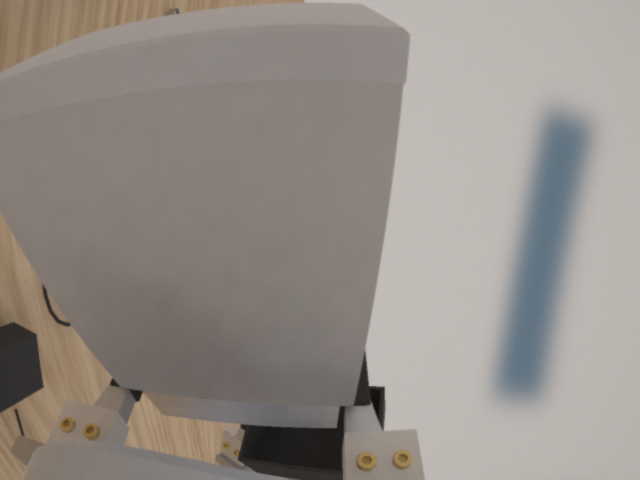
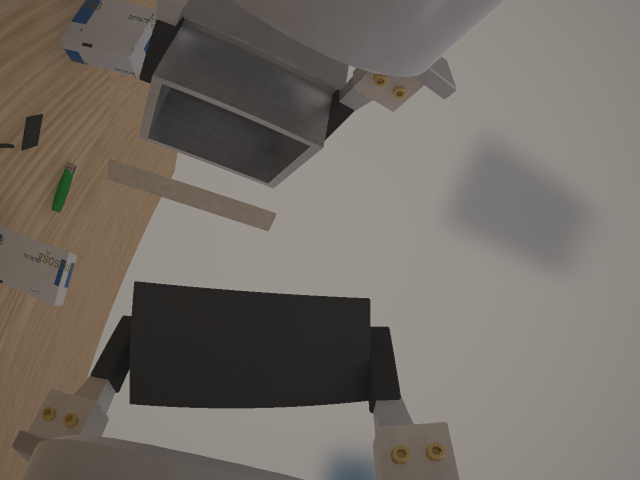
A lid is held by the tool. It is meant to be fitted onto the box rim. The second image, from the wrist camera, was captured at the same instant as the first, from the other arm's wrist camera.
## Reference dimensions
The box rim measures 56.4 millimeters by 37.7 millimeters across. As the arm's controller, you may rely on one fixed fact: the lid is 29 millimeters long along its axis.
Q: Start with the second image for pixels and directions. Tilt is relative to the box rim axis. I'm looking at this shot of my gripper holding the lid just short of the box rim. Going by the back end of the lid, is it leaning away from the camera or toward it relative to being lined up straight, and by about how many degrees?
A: Away from the camera, 4°
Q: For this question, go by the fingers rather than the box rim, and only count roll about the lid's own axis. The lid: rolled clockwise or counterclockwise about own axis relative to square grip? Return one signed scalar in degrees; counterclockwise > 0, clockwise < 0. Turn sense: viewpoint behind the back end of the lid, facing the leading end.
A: -24
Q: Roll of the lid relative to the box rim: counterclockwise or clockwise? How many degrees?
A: 8° counterclockwise
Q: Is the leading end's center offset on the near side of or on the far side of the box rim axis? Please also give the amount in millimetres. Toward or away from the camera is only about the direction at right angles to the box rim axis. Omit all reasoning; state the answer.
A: 4.2 mm to the far side
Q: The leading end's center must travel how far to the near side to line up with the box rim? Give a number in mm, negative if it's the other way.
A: 4.2
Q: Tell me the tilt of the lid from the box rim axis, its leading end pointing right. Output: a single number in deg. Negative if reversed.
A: -9
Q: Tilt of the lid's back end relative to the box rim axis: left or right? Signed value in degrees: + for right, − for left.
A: 9
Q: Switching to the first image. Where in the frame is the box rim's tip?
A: [252, 373]
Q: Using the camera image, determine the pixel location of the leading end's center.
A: [312, 425]
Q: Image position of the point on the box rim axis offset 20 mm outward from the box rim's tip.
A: [259, 397]
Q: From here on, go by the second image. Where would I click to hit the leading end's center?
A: [243, 298]
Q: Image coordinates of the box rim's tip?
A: [222, 140]
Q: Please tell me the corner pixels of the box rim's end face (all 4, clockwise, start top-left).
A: [152, 75], [323, 147], [273, 188], [138, 137]
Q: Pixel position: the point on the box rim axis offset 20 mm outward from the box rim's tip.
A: [205, 192]
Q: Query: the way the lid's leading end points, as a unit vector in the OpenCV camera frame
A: [0.02, -0.97, 0.24]
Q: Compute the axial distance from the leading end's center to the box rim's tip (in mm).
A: 48.4
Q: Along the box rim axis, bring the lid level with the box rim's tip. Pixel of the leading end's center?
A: [274, 161]
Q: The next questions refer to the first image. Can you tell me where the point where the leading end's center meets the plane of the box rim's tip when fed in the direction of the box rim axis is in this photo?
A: [310, 376]
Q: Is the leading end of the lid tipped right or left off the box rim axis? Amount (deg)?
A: 10° left
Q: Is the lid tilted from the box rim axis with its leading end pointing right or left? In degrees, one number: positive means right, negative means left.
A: -10
